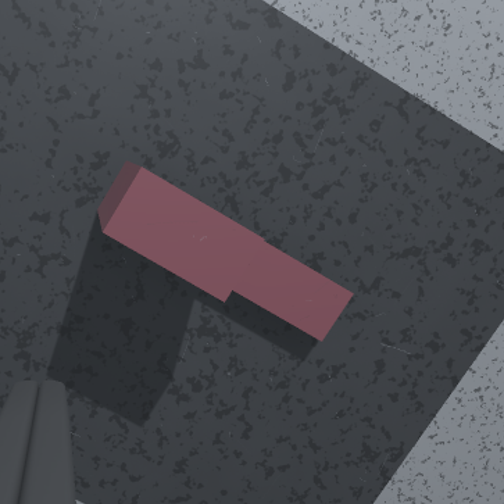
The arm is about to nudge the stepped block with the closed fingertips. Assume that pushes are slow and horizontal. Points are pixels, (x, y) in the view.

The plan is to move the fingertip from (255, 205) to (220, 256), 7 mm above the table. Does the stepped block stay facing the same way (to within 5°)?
No.
